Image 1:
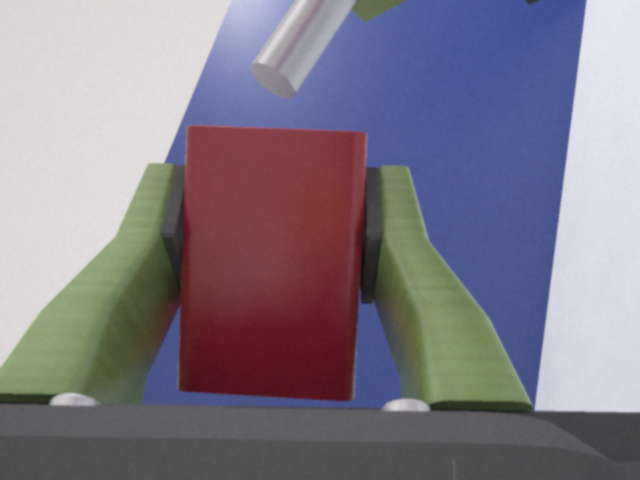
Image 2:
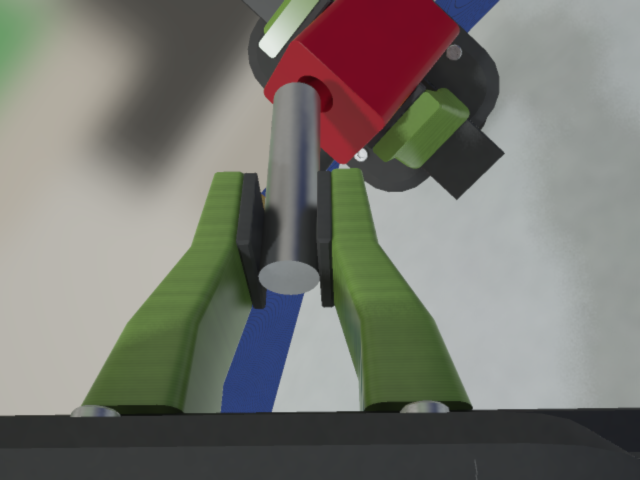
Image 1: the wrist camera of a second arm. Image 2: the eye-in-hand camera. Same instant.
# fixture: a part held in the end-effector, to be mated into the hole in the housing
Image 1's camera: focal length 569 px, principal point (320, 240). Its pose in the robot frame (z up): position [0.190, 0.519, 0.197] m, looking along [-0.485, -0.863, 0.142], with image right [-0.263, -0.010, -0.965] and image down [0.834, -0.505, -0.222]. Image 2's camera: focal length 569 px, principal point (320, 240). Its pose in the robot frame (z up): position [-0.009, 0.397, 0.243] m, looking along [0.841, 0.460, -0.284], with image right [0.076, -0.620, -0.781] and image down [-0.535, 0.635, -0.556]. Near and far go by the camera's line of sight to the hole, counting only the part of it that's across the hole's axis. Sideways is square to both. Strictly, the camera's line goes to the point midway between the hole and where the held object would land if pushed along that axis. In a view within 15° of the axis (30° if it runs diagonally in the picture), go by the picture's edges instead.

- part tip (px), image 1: (272, 81)
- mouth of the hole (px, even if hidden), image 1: (268, 139)
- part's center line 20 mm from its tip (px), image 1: (322, 6)
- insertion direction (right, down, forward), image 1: [-0.05, 1.00, 0.04]
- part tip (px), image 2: (297, 101)
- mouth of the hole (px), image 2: (314, 94)
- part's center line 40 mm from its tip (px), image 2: (290, 246)
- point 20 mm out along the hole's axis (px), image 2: (267, 144)
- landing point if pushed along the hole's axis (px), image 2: (327, 70)
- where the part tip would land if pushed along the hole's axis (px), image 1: (270, 145)

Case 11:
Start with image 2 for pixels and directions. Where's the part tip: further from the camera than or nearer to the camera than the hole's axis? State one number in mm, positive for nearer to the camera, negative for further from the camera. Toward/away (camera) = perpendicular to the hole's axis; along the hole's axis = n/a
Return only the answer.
9.2

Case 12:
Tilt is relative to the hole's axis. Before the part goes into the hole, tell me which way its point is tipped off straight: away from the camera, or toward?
Away

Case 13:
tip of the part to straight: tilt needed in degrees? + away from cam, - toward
-21°

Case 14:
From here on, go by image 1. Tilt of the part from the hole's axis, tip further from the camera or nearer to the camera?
nearer

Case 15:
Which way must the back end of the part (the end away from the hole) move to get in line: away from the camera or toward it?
Toward it
